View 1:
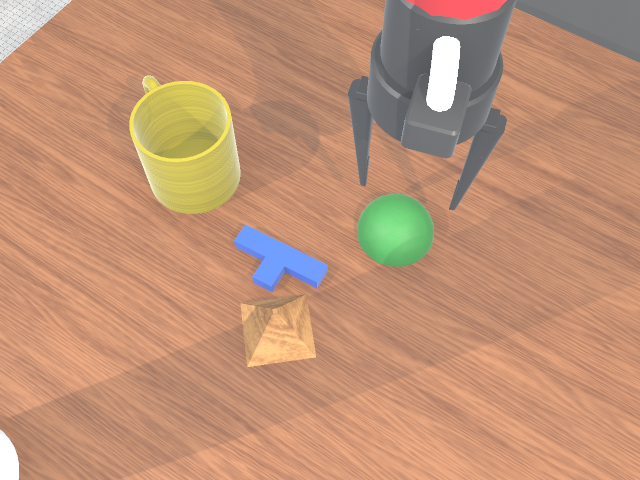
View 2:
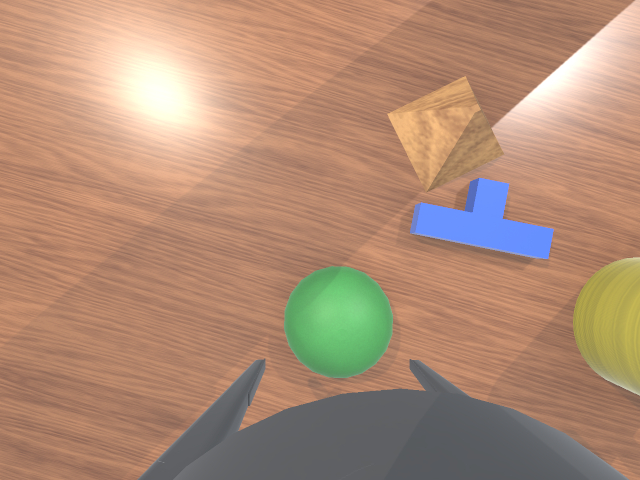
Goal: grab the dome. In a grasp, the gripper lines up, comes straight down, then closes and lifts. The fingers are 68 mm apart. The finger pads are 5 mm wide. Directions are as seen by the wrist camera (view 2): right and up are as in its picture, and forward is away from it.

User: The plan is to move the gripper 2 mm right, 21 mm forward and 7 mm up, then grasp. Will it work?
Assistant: No.

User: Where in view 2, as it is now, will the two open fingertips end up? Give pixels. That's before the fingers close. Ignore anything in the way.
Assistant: [276, 335] and [403, 335]

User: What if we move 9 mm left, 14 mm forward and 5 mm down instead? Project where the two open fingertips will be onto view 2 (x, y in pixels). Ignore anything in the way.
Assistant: [252, 363] and [384, 363]

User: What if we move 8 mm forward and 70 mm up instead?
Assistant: [268, 215] and [405, 216]

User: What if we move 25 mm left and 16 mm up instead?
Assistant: [212, 329] and [356, 329]

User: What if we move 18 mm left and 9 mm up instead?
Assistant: [227, 344] and [371, 344]
